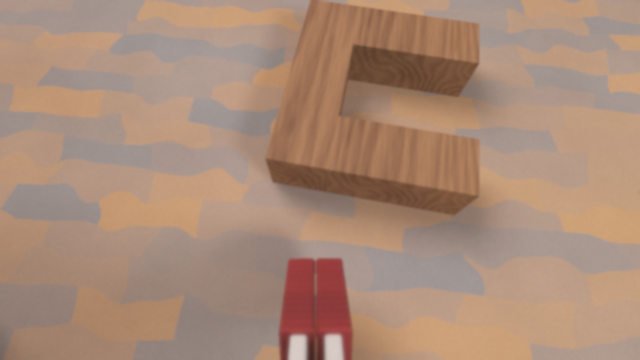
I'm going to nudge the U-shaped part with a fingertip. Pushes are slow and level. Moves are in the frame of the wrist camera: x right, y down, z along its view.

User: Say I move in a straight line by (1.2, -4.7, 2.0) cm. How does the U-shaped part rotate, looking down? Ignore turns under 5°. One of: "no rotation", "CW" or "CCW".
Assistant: no rotation
